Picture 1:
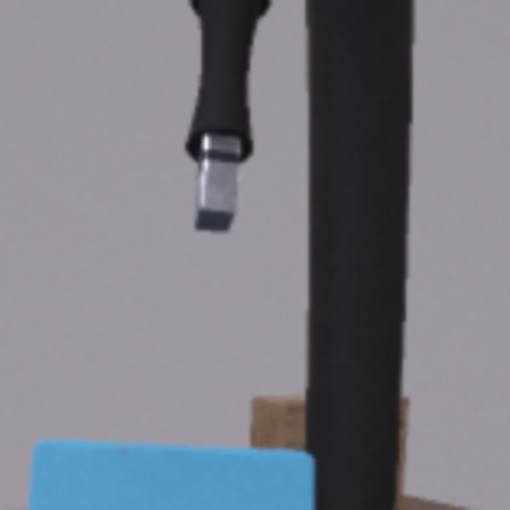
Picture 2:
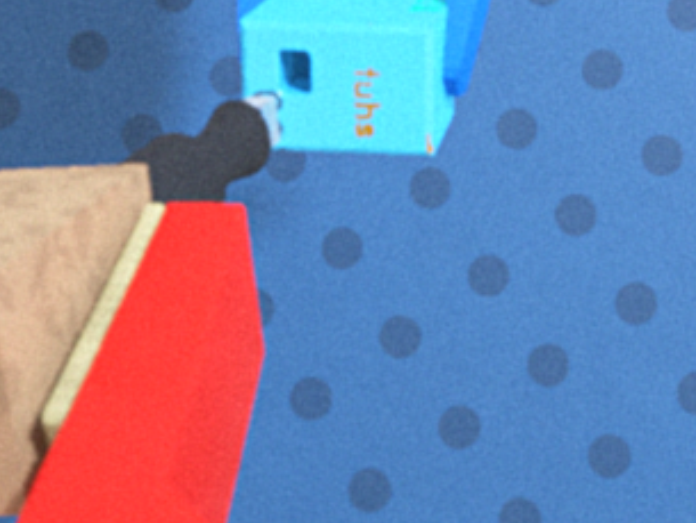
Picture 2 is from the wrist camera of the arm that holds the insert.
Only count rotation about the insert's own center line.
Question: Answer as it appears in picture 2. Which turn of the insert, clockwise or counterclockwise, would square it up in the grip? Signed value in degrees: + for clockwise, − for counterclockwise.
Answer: +5

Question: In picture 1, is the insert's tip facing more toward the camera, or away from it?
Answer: toward
